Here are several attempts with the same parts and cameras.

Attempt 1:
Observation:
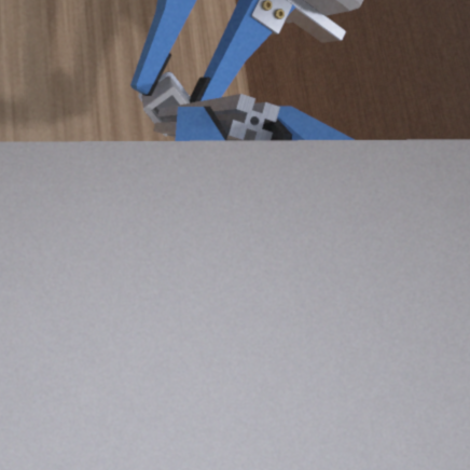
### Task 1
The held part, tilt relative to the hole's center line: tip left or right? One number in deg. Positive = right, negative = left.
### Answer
-12

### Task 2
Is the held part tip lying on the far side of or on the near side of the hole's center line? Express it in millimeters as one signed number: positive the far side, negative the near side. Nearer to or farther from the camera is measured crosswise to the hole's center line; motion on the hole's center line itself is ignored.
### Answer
3.1

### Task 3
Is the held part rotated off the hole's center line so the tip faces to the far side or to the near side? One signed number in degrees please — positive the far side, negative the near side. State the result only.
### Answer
17

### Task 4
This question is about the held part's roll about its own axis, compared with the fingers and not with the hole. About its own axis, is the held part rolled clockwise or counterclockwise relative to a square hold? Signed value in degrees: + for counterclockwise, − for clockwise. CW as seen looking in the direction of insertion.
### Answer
-18

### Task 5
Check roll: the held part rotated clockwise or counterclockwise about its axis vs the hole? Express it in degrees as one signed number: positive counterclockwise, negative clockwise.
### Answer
33
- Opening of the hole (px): (169, 112)

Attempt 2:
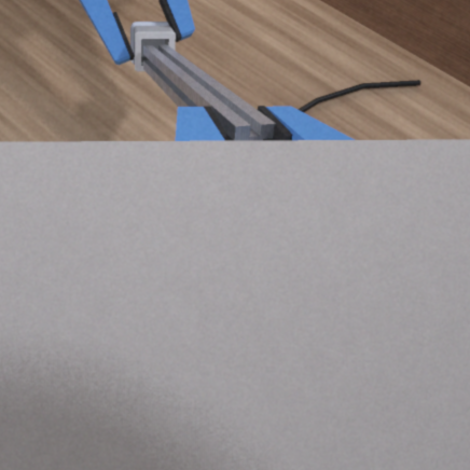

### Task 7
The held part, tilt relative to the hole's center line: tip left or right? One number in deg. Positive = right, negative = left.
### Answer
-11

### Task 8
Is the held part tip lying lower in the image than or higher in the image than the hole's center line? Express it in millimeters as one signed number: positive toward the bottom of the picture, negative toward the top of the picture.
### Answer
1.7

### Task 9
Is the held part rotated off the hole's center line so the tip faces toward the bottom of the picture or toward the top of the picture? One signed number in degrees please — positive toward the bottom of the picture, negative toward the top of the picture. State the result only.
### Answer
-2

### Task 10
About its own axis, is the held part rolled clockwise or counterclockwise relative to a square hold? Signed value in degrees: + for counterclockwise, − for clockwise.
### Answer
0

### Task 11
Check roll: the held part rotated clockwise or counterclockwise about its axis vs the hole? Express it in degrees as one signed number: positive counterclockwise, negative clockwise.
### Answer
0
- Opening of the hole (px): (155, 52)

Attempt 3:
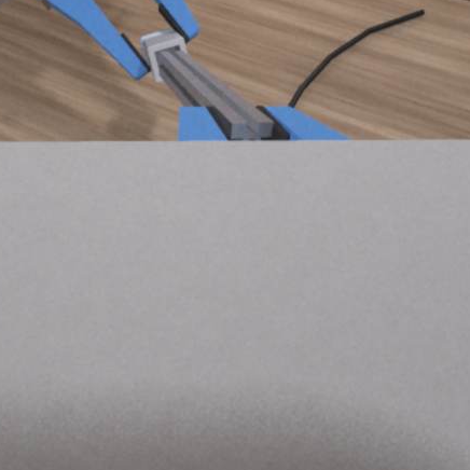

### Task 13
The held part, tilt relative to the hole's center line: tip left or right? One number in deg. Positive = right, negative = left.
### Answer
-3

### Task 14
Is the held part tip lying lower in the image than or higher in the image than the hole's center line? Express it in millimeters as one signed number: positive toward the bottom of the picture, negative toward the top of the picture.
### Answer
-1.2

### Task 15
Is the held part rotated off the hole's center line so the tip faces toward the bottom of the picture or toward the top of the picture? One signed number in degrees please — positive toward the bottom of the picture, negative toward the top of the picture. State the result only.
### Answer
0

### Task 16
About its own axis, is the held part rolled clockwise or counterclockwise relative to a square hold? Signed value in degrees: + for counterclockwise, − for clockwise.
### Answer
0

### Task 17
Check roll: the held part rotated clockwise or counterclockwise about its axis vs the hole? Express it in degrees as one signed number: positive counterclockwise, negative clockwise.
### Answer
-16
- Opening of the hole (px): (169, 60)

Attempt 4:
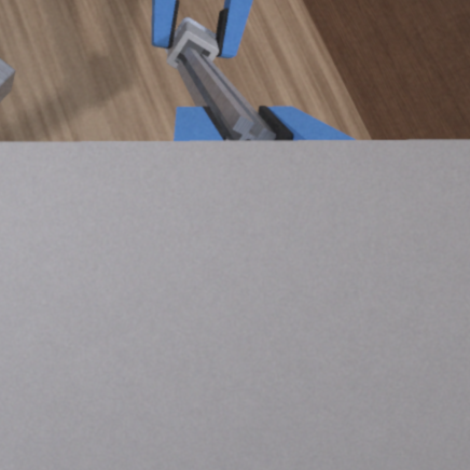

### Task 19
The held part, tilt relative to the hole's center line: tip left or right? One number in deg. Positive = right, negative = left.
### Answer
-7

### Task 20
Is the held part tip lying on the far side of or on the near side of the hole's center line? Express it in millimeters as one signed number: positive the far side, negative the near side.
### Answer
1.4

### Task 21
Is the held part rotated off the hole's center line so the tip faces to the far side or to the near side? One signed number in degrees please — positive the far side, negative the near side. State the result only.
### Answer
4

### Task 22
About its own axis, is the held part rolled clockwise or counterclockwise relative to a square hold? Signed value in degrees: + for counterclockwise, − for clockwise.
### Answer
-28

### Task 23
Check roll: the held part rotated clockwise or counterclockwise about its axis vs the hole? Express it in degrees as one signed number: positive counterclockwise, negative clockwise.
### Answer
3
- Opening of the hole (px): (192, 56)
